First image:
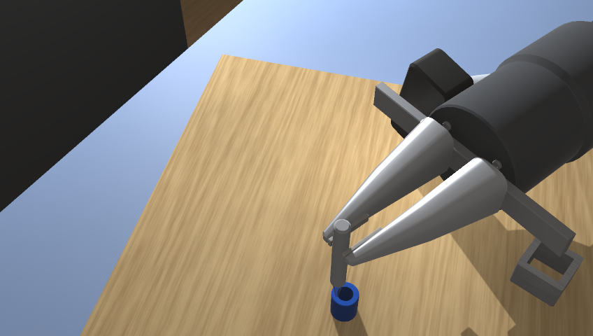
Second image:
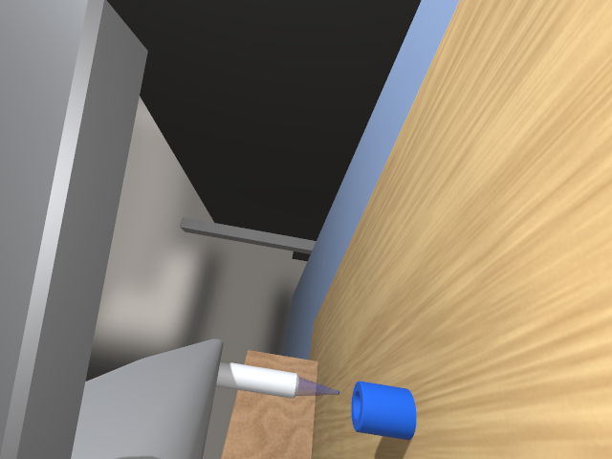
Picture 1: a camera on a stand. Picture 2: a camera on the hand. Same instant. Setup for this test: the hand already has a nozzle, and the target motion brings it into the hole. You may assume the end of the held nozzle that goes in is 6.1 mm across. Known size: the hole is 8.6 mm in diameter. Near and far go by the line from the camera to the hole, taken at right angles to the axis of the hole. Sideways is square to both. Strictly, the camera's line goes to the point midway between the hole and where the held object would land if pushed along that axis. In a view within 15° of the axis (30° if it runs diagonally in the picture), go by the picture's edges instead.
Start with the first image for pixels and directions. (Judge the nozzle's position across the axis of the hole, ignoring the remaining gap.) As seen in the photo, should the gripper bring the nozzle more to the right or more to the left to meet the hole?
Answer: It should bring it more to the right.
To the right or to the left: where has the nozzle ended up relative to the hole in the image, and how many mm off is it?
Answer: To the left, 4.5 mm
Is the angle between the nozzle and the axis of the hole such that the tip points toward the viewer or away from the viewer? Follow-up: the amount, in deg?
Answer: 0°
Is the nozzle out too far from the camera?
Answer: No
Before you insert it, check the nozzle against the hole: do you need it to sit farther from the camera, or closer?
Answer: Farther
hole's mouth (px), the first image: (345, 293)
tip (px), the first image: (336, 296)
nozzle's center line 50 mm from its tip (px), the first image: (340, 243)
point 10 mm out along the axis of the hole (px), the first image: (346, 284)
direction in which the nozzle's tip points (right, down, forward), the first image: [0.00, 0.65, 0.76]
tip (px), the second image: (338, 392)
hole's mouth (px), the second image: (356, 405)
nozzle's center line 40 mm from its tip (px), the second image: (228, 375)
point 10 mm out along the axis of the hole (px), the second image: (327, 400)
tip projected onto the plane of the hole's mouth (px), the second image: (352, 395)
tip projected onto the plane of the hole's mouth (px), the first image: (336, 301)
